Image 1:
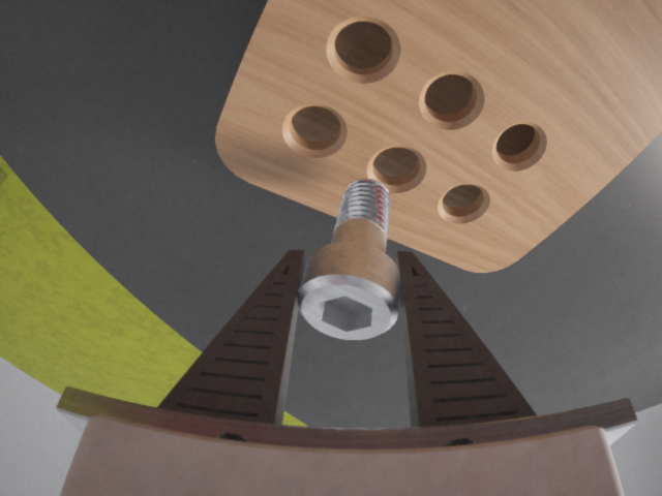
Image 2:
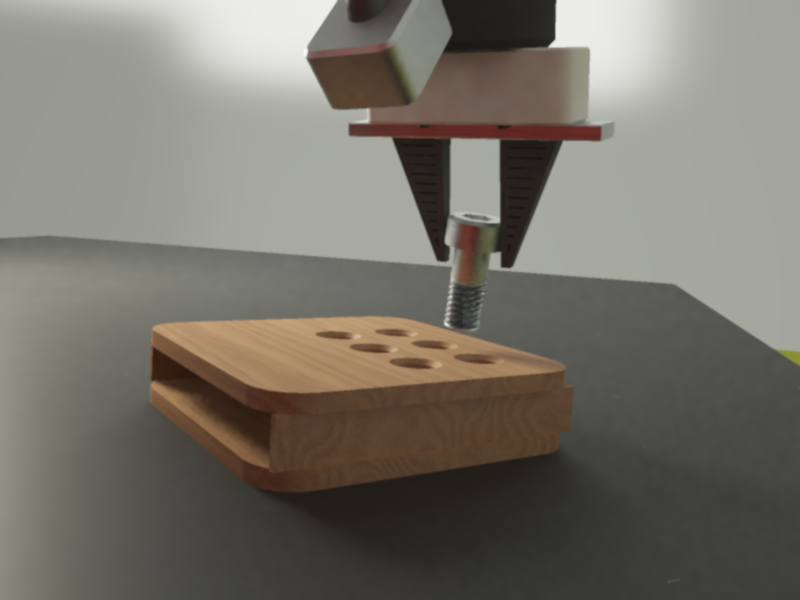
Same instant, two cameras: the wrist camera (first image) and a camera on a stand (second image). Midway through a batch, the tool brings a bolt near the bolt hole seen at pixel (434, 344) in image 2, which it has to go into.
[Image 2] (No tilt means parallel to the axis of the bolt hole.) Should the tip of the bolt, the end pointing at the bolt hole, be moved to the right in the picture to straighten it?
Yes

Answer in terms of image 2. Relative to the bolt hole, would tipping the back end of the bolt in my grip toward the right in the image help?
No

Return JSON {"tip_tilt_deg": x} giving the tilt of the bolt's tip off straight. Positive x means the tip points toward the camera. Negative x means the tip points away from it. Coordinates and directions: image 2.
{"tip_tilt_deg": -9}

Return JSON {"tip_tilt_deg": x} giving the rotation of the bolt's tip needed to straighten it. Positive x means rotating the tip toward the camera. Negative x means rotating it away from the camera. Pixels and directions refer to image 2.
{"tip_tilt_deg": 9}

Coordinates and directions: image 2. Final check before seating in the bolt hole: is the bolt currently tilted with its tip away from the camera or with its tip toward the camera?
It is tilted with its tip 9° away from the camera.

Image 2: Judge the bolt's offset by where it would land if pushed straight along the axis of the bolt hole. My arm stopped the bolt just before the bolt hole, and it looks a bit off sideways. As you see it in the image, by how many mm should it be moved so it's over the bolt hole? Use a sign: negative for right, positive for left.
+11.3 mm

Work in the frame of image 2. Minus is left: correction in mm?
-11.3 mm
